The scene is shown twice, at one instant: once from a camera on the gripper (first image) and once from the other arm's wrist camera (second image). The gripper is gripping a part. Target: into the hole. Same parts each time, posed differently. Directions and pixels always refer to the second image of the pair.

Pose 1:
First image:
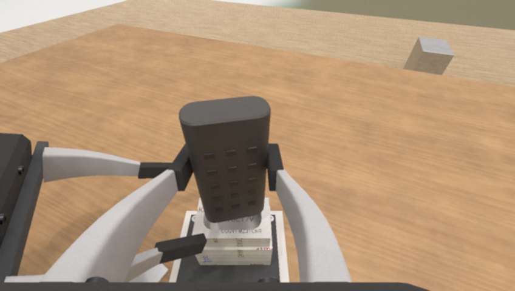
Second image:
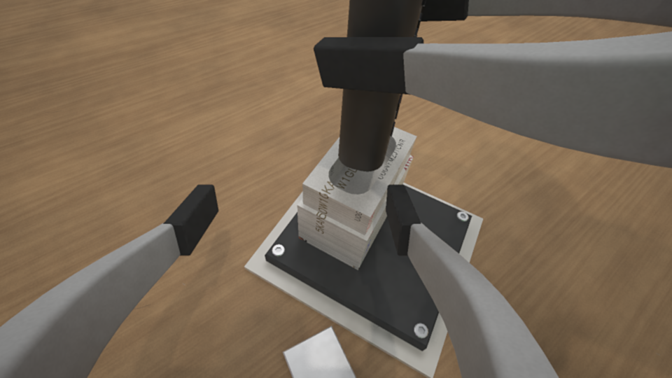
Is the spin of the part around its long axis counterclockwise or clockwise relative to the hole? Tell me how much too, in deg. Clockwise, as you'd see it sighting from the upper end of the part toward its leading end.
13° counterclockwise

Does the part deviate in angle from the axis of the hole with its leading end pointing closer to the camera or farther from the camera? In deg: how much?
1° closer

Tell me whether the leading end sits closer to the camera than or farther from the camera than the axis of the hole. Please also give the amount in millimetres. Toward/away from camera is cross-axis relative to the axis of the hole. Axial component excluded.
2 mm farther

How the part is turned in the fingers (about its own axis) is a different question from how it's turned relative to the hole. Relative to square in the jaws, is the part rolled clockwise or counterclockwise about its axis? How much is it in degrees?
13° counterclockwise
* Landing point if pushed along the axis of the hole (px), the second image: [364, 154]
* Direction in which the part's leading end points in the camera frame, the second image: [-0.05, 0.61, 0.79]

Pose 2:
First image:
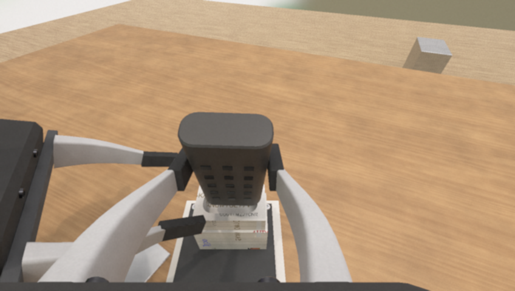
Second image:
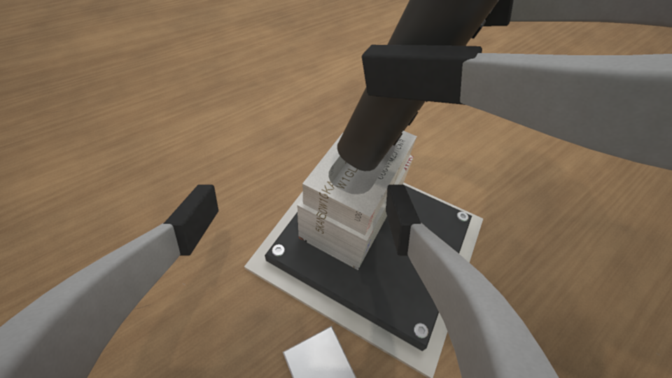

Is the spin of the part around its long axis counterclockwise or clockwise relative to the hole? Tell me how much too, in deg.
0°

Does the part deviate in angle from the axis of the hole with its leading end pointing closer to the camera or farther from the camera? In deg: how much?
2° farther

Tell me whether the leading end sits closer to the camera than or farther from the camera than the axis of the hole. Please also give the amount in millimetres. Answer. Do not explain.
3 mm farther

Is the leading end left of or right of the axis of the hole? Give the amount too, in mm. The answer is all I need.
1 mm right

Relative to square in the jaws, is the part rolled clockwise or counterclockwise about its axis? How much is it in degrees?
0°
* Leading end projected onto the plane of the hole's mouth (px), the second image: [366, 153]
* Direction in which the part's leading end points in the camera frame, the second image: [-0.30, 0.50, 0.81]

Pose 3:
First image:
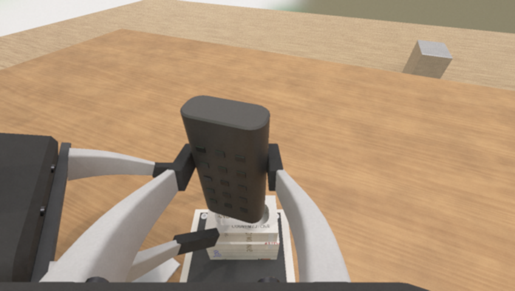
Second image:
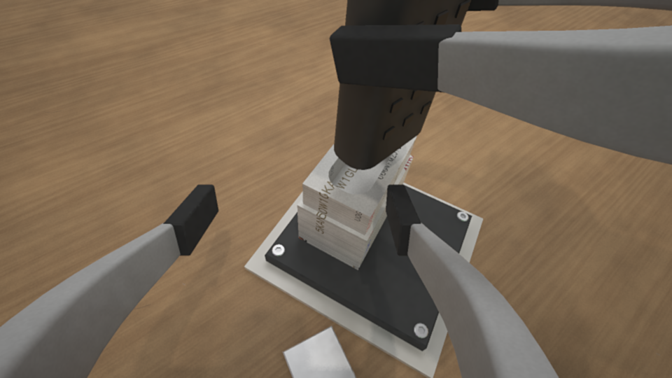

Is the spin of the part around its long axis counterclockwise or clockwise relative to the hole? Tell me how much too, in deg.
18° clockwise

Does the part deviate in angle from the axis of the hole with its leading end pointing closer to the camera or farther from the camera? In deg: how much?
0°

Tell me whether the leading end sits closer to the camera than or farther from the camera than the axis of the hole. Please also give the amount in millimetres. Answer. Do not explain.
5 mm closer

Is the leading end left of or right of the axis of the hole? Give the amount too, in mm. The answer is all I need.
5 mm right

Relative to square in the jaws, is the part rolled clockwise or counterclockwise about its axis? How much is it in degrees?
18° clockwise
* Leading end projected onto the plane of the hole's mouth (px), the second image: [371, 168]
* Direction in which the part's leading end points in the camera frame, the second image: [-0.07, 0.59, 0.80]

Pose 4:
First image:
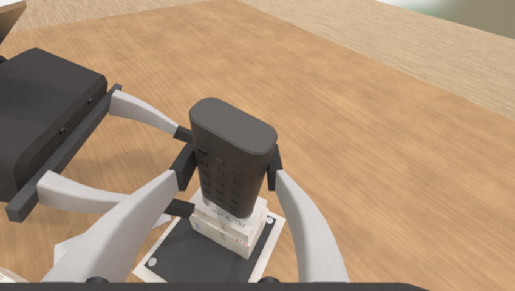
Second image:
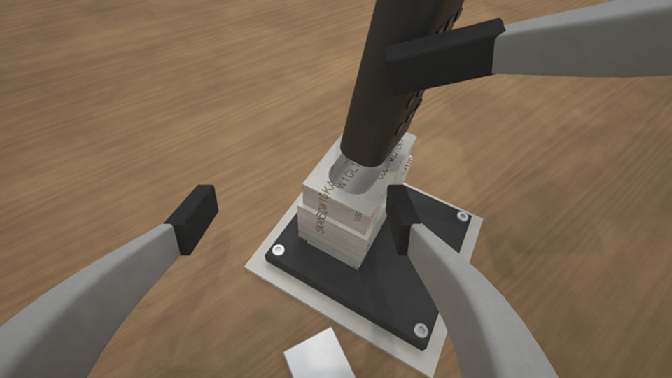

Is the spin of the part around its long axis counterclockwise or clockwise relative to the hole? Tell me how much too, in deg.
3° clockwise

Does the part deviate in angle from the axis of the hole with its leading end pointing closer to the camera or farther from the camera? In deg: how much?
5° closer

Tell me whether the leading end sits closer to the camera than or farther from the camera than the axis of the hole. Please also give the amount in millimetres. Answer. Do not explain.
1 mm farther

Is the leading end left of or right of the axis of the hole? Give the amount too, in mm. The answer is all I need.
3 mm right

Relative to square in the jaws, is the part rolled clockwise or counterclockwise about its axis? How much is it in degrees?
30° clockwise
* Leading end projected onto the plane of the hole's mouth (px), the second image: [370, 157]
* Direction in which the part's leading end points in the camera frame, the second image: [-0.18, 0.64, 0.75]

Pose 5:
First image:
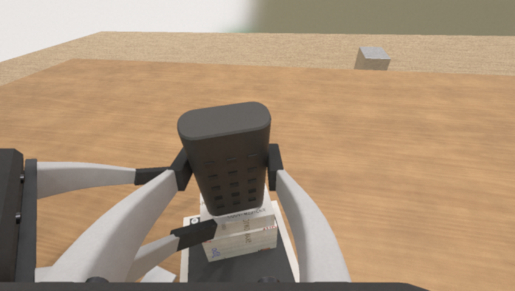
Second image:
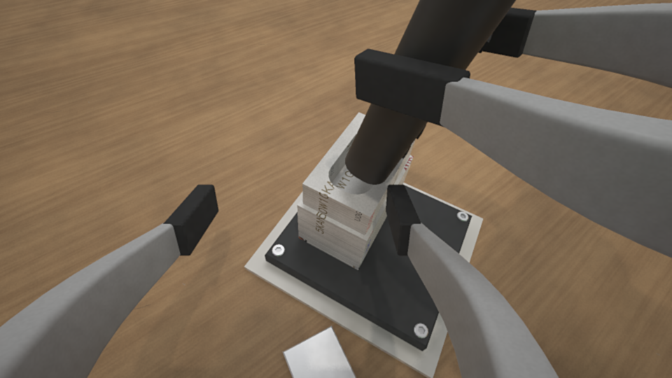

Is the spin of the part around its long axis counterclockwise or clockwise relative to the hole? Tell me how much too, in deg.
2° counterclockwise

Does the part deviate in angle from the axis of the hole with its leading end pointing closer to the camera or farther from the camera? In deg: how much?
3° farther

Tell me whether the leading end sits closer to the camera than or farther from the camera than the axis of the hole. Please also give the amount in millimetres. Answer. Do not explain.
1 mm closer

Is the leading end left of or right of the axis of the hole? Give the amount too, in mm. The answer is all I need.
5 mm right

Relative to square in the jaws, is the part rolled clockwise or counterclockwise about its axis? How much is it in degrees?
13° counterclockwise
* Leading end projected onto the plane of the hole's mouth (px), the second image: [374, 162]
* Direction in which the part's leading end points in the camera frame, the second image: [-0.25, 0.50, 0.83]

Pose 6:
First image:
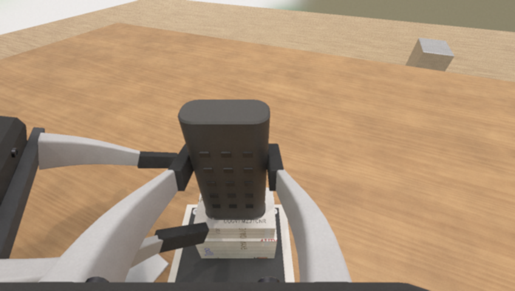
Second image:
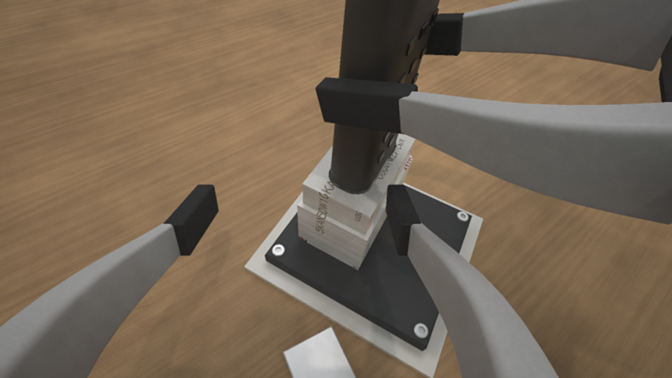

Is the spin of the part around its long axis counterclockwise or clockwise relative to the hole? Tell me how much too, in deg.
0°

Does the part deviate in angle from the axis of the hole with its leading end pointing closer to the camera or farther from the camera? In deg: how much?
0°

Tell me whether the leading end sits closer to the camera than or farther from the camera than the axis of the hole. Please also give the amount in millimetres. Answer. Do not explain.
0 mm

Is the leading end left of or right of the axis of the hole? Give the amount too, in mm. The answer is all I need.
0 mm

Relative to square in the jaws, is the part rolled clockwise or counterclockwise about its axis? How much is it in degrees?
0°
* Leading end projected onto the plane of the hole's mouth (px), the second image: [363, 158]
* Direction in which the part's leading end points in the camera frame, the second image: [-0.07, 0.59, 0.80]
